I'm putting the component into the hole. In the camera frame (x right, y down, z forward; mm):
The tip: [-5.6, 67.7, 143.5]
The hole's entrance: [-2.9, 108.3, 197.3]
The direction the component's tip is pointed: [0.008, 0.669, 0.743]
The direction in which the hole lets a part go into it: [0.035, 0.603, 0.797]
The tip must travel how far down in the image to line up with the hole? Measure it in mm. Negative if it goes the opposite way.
-0.1
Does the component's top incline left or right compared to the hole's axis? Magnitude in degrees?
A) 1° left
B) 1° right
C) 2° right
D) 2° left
C
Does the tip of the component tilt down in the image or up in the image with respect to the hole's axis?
Down
